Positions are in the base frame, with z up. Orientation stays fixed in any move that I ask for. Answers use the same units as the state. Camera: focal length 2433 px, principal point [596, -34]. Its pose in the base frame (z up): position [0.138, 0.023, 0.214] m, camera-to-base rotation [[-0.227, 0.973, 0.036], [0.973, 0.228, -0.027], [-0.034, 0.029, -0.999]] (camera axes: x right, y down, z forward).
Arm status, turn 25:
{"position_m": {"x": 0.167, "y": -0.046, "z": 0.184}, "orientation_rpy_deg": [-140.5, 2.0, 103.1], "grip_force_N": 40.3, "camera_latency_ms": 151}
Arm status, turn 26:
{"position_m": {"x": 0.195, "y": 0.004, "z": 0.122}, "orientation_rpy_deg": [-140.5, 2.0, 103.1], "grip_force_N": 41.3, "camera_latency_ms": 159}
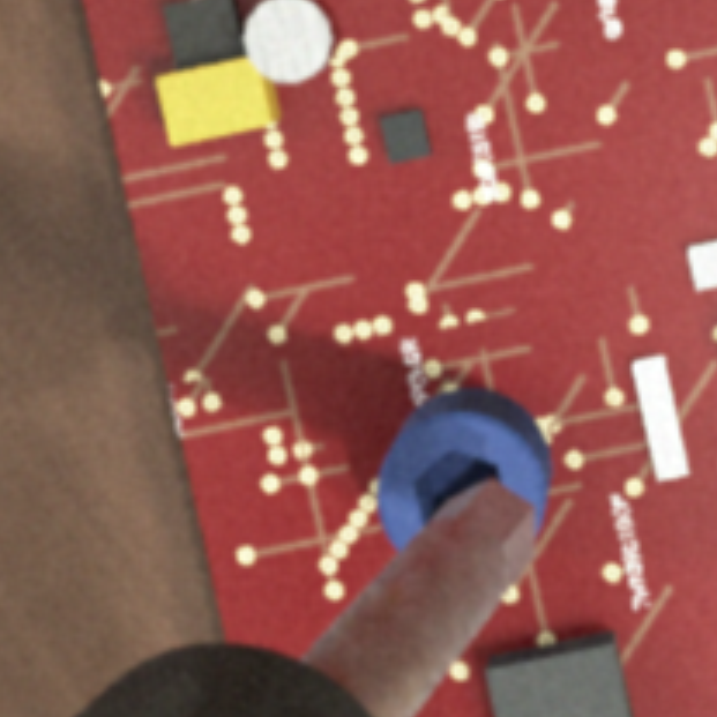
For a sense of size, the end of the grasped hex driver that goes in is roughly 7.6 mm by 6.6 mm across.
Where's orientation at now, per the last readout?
[-140.5, 2.0, 103.1]
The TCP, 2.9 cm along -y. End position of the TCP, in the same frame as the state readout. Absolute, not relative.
{"x": 0.195, "y": -0.025, "z": 0.122}
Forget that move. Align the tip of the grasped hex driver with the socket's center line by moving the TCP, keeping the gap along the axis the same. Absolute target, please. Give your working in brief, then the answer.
Now at {"x": 0.195, "y": 0.004, "z": 0.122}
Move by {"x": 0.001, "y": -0.003, "z": 0.000}
x: 0.195 + 0.001 = 0.196
y: 0.004 - 0.003 = 0.001
z: 0.122 + 0.000 = 0.122
Final answer: {"x": 0.196, "y": 0.001, "z": 0.122}
